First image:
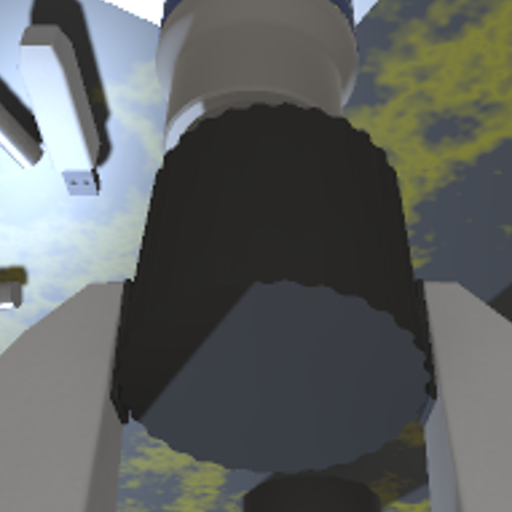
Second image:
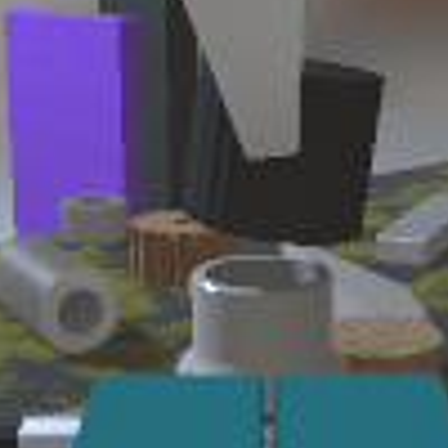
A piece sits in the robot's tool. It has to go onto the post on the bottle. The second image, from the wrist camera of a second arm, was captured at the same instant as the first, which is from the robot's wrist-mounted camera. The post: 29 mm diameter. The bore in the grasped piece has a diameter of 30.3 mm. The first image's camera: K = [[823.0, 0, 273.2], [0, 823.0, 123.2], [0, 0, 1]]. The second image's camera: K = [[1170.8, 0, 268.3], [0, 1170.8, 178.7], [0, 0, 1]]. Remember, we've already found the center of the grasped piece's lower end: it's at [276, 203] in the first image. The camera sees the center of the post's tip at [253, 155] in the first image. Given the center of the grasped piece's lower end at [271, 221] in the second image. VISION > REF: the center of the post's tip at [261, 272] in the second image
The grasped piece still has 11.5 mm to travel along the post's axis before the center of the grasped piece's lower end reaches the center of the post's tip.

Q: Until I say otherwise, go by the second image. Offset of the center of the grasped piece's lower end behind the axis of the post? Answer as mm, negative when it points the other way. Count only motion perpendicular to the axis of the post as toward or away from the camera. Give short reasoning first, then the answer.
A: The second image: leading end at [271, 221], post at [261, 272]
The first image: leading end at [276, 203], post at [253, 155]
Let g be the gap along the axis, d the offset away from the second image's camera, and s the offset to the right in the second image
s ≈ 2.0 mm
In the second image it looks 10.1 mm out along the axis: 0.96 g + 0.27 d = 10.1
In the first image it looks 3.5 mm across the axis (right is positive): -1.0 d - 0.09 s = 3.5
Solving: g = 11.6 mm, d = -3.7 mm
=> -3.7
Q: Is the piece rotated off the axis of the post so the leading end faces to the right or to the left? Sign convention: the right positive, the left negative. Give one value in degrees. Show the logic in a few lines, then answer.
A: Leading end at [271, 221]
10 mm back along its center line: [278, 172]
If it were straight, that would be at [271, 172]
The difference has a component of 7.1 px to the right
At about 5.05 px/mm, that's 7.1 / 5.05 = 1.4 mm
Its rear end leans asin(1.4 / 10) = 8° that way, so its leading end points to the left
=> -8
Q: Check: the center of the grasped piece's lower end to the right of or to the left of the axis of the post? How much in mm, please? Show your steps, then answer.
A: Leading end at [271, 221], post at [261, 272]
Gap along the axis ≈ 11.5 mm
Pushed straight on, it lands at [271, 277]
Its miss has a component of 9.7 px to the right
Scale that way ≈ 4.92 px/mm
Offset = 9.7 / 4.92 = 2.0 mm
=> 2.0 mm right
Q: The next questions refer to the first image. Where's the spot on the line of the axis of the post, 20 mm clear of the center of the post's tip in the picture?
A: [250, 259]
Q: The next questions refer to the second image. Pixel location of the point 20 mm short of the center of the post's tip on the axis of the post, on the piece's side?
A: [261, 176]
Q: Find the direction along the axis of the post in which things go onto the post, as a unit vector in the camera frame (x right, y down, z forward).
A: [0.01, 0.98, 0.19]
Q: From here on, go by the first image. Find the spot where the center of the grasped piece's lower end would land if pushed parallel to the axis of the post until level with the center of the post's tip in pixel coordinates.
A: [276, 146]
